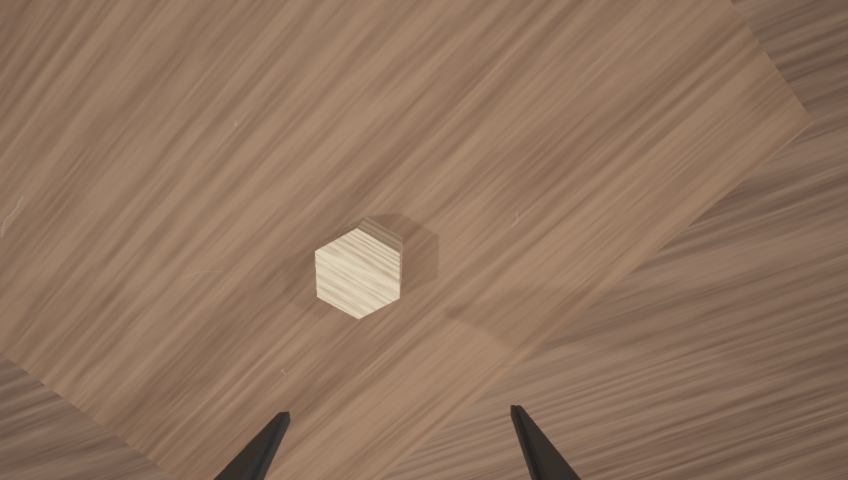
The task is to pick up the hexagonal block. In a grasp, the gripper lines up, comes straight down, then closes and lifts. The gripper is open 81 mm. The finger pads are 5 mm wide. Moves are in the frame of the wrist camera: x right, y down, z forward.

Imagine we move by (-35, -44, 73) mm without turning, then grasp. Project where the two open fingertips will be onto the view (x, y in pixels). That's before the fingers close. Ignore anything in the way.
(272, 276) and (418, 273)

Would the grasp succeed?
Yes.

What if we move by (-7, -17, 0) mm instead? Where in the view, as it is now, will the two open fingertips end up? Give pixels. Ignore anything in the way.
(272, 368) and (492, 362)

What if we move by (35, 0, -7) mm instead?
(384, 424) and (615, 418)

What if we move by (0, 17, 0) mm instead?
(290, 461) and (510, 455)

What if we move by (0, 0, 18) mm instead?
(304, 396) and (500, 391)
